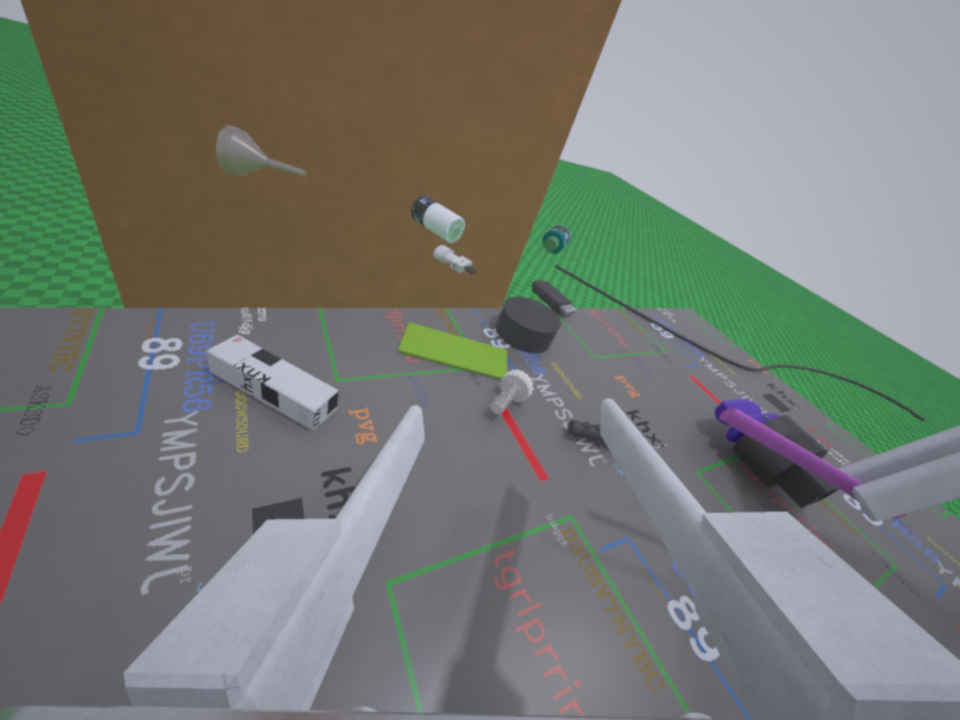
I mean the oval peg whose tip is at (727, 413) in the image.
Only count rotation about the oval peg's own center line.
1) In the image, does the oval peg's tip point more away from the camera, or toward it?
Toward
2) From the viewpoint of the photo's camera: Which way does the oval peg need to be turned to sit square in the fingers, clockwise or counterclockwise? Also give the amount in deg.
Counterclockwise, 20 degrees
